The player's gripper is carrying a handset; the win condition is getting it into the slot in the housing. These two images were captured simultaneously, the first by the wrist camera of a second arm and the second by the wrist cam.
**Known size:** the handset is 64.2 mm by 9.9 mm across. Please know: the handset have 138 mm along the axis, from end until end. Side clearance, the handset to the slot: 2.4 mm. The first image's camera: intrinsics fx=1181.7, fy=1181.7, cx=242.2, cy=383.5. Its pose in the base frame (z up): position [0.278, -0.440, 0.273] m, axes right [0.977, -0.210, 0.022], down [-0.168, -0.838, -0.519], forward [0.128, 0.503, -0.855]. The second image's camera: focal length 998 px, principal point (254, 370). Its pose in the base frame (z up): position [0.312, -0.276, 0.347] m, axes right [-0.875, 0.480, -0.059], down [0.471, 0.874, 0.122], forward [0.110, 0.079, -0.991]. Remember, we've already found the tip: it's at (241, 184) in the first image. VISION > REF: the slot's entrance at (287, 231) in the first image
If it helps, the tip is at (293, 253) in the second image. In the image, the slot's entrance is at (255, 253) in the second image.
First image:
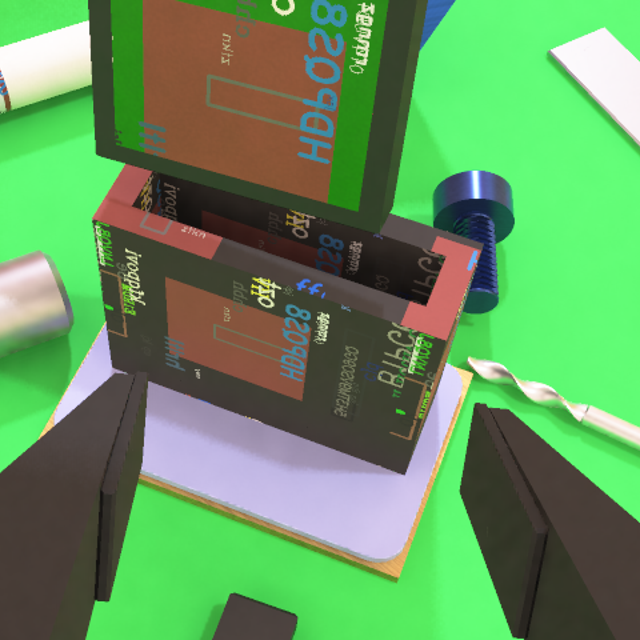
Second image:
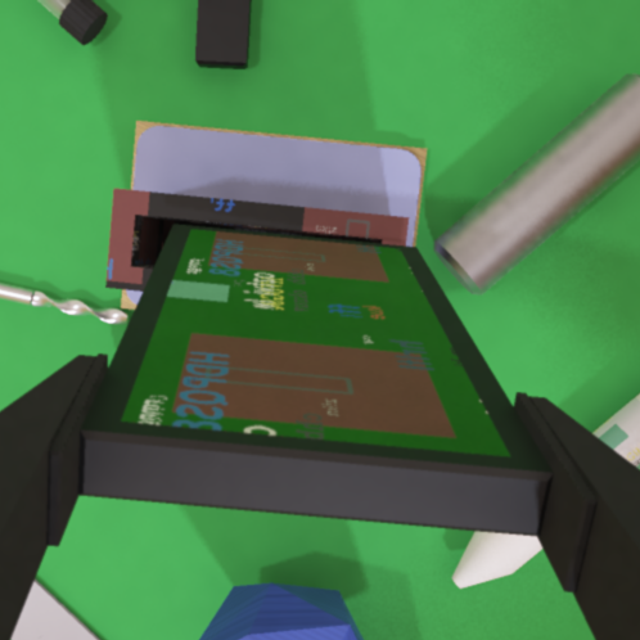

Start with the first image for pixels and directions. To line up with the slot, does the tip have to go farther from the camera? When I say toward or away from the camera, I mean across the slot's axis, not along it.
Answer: no

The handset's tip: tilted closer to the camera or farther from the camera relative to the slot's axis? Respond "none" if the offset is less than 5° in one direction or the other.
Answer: closer

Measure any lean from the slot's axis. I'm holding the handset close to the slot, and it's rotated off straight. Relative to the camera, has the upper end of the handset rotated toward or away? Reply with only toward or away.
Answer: away

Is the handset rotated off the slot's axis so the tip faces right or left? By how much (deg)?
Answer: left, 1°

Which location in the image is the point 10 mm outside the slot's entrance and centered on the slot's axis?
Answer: (289, 201)

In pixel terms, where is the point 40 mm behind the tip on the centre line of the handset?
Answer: (251, 10)

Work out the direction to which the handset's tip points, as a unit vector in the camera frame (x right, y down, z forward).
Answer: [-0.05, 0.70, 0.71]

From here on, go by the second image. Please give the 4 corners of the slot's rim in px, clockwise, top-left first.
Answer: (135, 214), (382, 239), (376, 292), (130, 266)

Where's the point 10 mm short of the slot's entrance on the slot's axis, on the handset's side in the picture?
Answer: (253, 253)

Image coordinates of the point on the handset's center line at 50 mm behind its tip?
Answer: (297, 305)

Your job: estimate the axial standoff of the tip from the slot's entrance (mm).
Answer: 12 mm

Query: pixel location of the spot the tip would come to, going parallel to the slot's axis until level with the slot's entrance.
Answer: (294, 252)

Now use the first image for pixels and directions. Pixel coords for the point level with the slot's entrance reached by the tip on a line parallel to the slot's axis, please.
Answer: (240, 219)

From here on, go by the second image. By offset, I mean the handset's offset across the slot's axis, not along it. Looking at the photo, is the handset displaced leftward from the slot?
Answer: No

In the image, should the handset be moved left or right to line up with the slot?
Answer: Left
